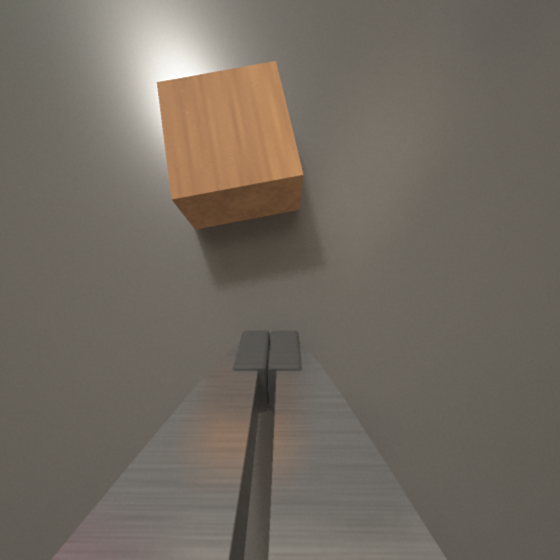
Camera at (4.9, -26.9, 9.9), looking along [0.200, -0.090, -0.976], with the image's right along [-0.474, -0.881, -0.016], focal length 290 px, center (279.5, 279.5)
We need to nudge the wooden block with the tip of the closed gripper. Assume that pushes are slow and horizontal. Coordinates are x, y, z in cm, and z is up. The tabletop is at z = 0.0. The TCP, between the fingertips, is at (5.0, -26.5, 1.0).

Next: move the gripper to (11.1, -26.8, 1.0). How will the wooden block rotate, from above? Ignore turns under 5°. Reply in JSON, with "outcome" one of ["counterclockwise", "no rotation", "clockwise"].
{"outcome": "clockwise"}
